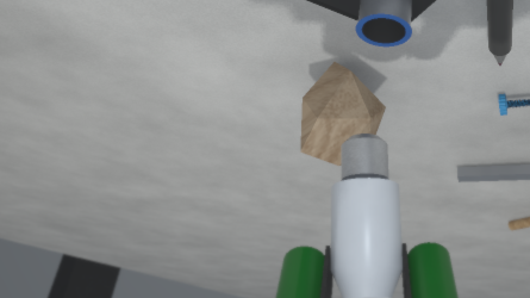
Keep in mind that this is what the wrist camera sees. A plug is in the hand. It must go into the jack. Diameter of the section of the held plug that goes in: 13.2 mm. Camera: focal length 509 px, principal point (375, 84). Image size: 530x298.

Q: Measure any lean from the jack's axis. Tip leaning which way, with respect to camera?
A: Toward the camera.
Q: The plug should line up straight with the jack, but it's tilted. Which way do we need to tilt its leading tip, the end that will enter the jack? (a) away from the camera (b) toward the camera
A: a
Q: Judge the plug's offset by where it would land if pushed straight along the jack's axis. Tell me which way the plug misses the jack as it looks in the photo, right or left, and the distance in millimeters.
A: Left, 3.0 millimeters
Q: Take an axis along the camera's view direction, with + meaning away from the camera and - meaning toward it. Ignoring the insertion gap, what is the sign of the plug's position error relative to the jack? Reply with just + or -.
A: +
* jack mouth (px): (383, 31)
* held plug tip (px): (364, 139)
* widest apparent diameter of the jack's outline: 44 px
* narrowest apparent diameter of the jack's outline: 25 px
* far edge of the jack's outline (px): (382, 43)
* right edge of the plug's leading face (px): (380, 139)
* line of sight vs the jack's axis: 55 degrees
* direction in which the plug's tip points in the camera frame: [-0.03, -0.90, 0.44]
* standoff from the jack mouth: 34.6 mm
